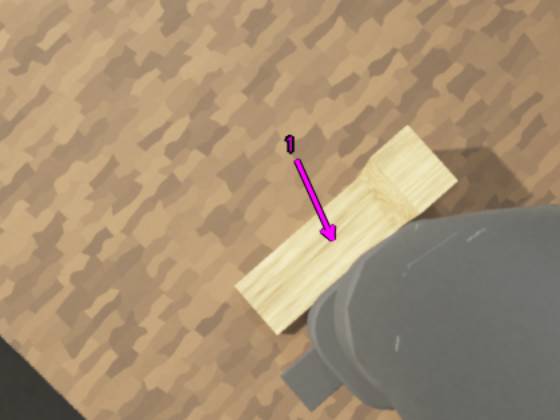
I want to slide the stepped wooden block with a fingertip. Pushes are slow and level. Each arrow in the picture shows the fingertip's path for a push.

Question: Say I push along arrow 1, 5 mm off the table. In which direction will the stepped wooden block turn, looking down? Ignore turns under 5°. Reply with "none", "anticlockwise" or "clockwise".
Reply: anticlockwise

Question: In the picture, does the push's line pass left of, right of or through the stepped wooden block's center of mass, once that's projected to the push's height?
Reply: Left of it

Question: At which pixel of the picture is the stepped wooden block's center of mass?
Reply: (365, 213)

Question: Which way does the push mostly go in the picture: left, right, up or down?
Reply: down
